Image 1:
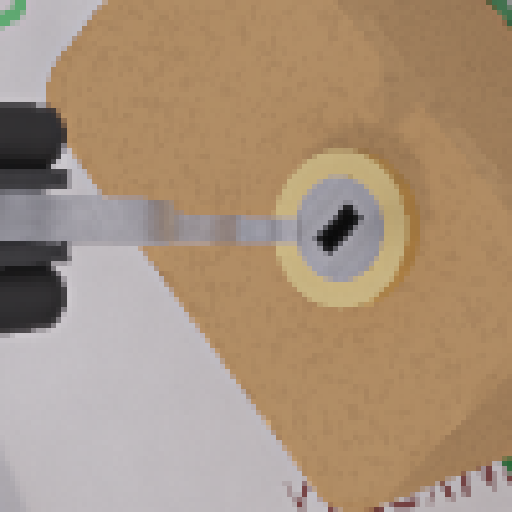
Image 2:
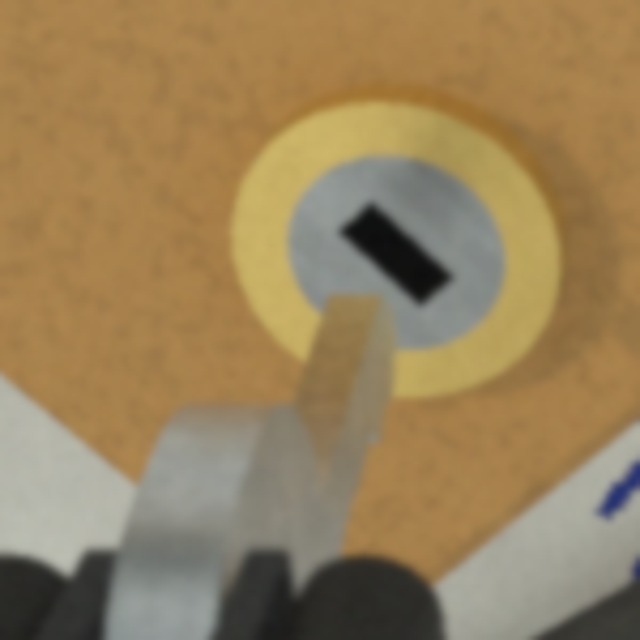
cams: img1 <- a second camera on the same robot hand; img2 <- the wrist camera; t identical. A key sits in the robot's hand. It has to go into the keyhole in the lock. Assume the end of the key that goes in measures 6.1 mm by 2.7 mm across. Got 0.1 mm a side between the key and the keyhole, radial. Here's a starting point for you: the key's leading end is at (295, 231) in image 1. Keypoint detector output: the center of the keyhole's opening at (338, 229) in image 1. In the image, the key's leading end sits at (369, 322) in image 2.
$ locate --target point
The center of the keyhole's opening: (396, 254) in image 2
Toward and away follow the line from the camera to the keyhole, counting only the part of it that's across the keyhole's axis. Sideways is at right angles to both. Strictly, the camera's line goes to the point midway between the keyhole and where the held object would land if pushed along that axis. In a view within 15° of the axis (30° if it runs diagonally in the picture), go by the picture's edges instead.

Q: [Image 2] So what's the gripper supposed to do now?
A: Swing the key's rear end 2 deg to the left and 3 deg further from the camera, pivoting on its tip. Twist it 42 deg anticlockwise, as seen from its rear end. Then push it straight in.
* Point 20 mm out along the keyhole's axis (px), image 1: (226, 236)
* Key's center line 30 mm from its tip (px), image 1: (86, 224)
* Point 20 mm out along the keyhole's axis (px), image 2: (324, 431)
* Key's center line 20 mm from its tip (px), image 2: (312, 506)
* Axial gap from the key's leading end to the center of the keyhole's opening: 8 mm
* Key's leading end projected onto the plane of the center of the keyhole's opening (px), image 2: (396, 254)
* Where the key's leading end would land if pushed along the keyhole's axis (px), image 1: (339, 229)

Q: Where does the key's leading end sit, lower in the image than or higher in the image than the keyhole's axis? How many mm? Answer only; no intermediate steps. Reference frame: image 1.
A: 0 mm

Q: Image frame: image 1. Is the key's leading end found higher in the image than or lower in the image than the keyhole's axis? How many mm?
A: 0 mm
